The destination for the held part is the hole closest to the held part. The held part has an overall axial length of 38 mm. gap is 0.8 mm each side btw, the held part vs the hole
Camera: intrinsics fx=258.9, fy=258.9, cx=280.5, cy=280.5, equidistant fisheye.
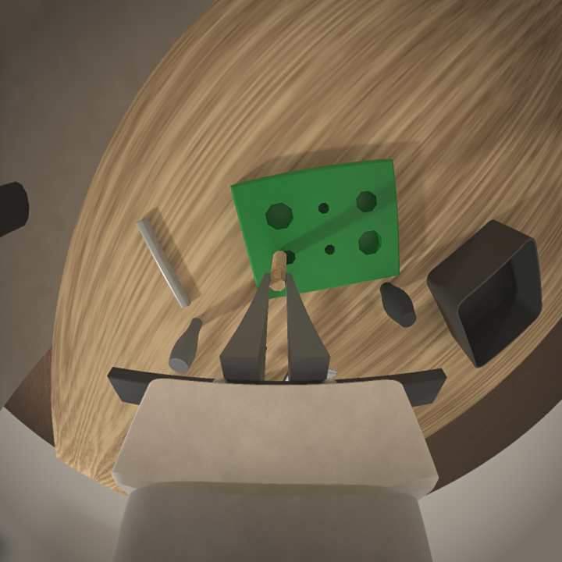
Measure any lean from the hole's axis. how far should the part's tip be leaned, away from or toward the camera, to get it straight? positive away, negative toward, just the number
+6°
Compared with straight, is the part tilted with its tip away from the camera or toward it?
It's tilted with its tip toward the camera.
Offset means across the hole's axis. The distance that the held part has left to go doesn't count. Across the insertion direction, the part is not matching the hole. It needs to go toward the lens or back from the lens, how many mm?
Back from the lens, 2 mm.
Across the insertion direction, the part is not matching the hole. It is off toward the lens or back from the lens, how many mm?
Toward the lens, 2 mm.
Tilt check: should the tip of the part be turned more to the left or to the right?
left
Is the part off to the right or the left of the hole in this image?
The left
